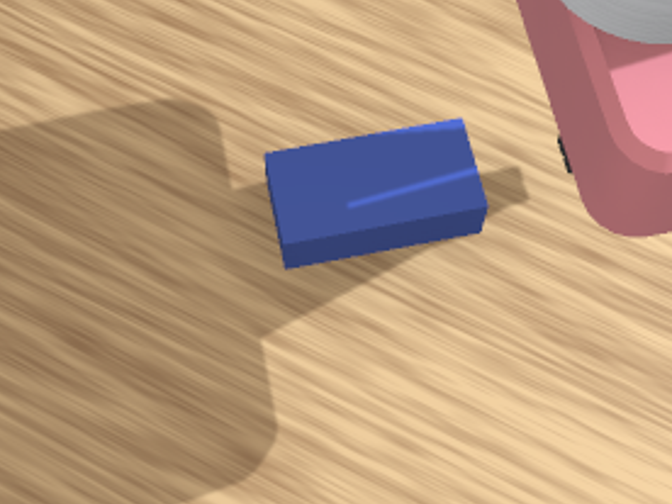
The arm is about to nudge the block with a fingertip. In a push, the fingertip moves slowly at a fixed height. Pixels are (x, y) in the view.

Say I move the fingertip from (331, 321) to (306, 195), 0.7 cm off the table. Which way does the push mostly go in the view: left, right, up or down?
up

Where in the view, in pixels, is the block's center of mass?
(374, 193)

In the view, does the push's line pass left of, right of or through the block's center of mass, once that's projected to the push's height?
Left of it

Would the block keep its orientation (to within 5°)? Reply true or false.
false
